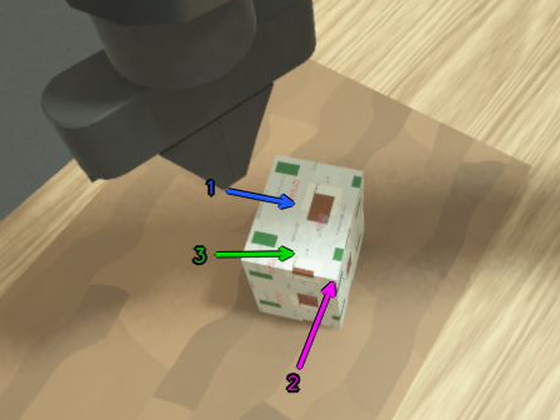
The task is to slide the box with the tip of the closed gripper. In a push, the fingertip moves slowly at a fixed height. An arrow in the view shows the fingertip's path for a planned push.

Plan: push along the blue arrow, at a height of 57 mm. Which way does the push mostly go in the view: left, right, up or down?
right

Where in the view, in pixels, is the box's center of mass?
[309, 244]

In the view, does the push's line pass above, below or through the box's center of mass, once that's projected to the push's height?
Above it

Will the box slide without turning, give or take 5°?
No
